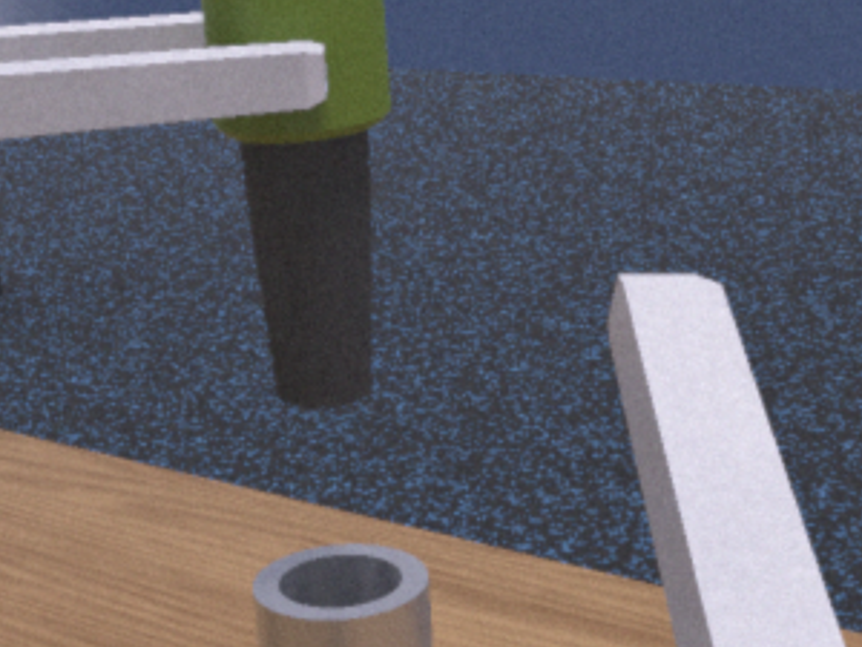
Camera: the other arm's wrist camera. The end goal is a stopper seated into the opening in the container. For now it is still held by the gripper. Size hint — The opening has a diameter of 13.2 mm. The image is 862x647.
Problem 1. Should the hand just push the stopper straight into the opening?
Yes. It's lined up and straight, so guide it straight in.
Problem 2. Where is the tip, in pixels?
(325, 391)
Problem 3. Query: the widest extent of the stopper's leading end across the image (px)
95 px
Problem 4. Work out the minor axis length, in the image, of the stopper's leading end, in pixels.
31 px
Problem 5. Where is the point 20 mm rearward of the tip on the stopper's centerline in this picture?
(308, 197)
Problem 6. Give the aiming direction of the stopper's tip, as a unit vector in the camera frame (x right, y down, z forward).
[0.09, 0.92, 0.38]
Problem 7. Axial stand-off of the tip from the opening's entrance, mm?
21.2 mm
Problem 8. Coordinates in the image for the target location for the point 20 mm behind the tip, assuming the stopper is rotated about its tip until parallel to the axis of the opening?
(309, 197)
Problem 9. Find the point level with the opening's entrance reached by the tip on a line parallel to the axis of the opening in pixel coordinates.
(340, 580)
